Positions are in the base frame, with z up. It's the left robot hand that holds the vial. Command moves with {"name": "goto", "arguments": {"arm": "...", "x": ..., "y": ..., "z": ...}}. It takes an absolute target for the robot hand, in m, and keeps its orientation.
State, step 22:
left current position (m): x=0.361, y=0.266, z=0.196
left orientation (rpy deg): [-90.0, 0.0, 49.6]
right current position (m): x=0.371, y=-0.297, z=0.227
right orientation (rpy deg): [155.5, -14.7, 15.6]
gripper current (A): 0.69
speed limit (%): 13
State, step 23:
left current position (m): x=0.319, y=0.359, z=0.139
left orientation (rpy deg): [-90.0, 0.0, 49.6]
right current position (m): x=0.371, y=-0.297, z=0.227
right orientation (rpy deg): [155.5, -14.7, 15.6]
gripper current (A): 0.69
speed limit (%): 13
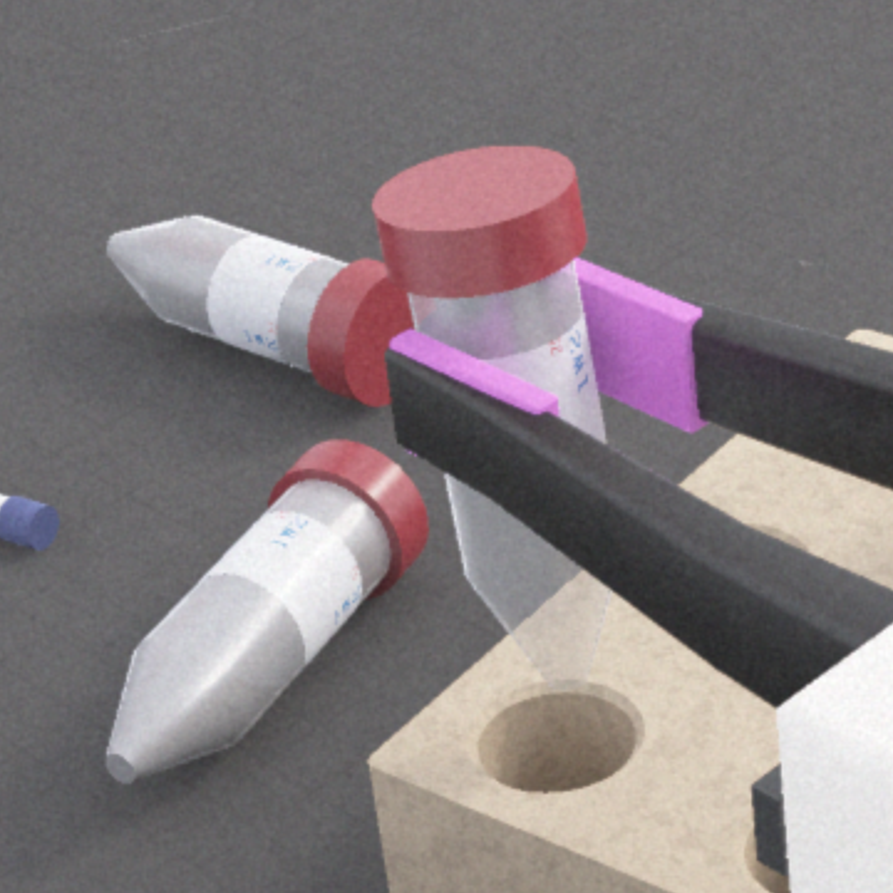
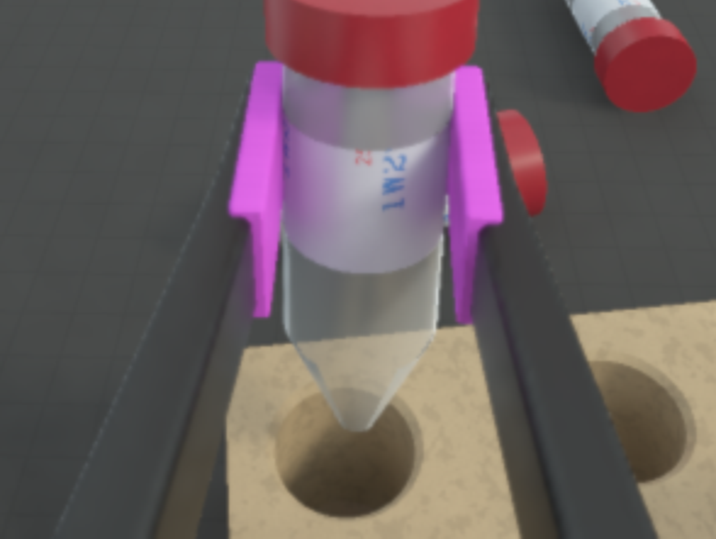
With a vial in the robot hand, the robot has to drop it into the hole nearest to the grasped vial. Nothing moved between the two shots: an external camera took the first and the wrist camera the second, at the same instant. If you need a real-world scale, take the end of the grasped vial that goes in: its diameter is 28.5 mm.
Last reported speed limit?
13%
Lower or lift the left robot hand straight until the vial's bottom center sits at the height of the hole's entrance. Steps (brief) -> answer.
Now at x=0.319, y=0.359, z=0.139
Move by x=0.000, y=0.000, z=-0.012
x: 0.319 + 0.000 = 0.319
y: 0.359 + 0.000 = 0.359
z: 0.139 - 0.012 = 0.127
Answer: {"name": "goto", "arguments": {"arm": "left", "x": 0.319, "y": 0.359, "z": 0.127}}
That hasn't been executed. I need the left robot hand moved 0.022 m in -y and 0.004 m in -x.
{"name": "goto", "arguments": {"arm": "left", "x": 0.315, "y": 0.337, "z": 0.139}}
